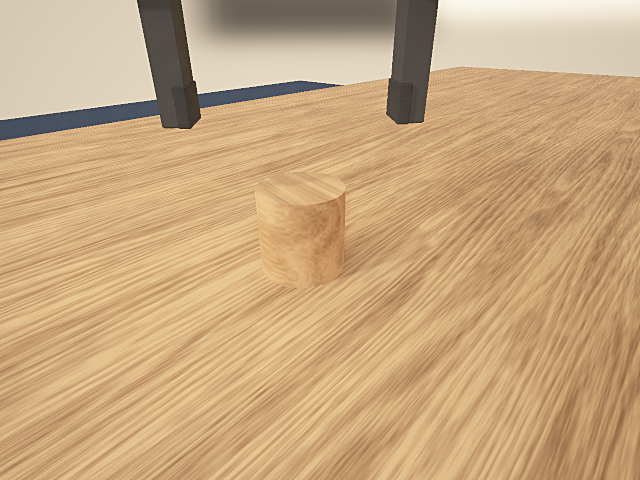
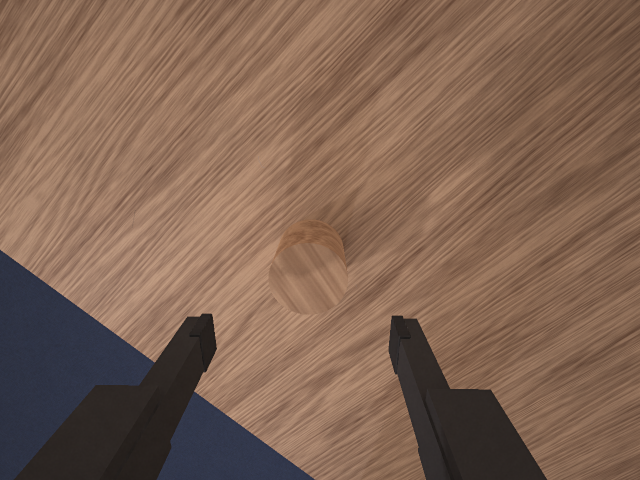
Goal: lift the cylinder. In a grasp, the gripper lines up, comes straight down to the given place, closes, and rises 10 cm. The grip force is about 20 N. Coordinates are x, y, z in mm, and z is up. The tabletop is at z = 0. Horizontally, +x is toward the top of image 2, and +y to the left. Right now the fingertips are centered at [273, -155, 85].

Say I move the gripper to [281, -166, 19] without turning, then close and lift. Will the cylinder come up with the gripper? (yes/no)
yes
